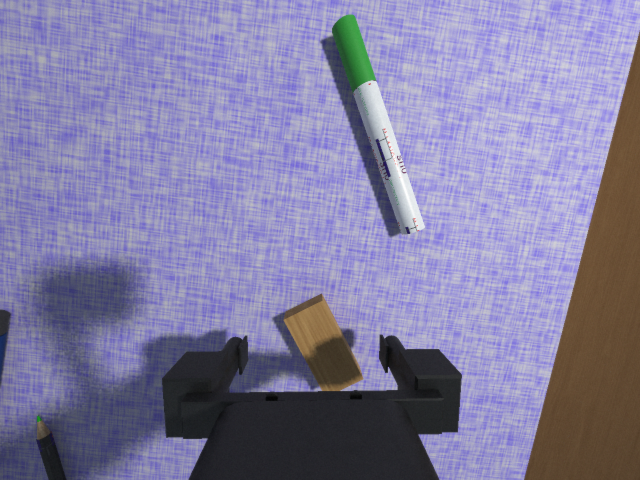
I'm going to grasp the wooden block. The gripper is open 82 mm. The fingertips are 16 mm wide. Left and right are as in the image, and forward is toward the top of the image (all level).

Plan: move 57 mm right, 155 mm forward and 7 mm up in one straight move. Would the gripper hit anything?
No.
